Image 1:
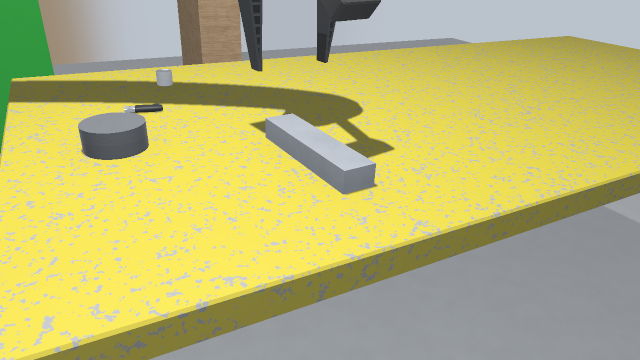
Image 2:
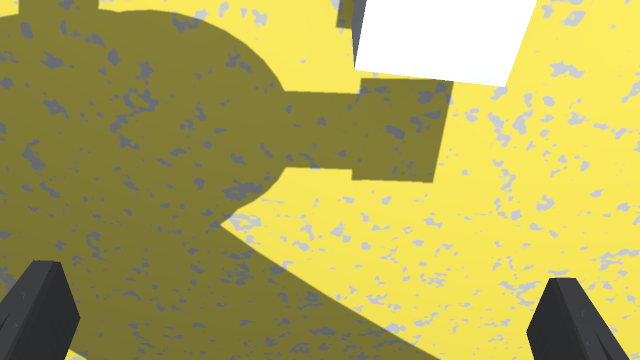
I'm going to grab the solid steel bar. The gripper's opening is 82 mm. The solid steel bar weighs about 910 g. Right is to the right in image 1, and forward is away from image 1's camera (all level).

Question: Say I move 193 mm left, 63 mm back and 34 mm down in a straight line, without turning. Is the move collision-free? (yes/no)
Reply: yes
